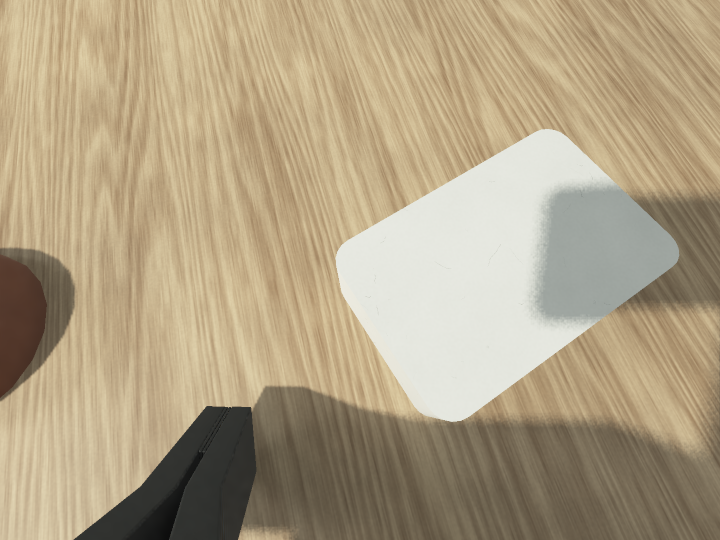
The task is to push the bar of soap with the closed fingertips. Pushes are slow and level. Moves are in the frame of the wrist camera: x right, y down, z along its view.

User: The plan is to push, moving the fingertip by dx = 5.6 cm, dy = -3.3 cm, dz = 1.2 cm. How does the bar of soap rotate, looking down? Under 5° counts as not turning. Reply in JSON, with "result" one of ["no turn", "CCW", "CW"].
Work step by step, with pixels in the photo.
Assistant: The push goes from (231, 439) to (438, 305).
In the photo, it goes mostly right.
The center of mass is at (491, 268). Projected to the push's height, it's at (487, 273).
The push's line passes through the center of mass.
Pushing right, through the center of mass, slides it with almost no turn.
Answer: {"result": "no turn"}

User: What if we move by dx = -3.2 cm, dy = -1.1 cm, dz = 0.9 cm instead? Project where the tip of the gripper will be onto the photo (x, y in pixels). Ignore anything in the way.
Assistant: (130, 386)
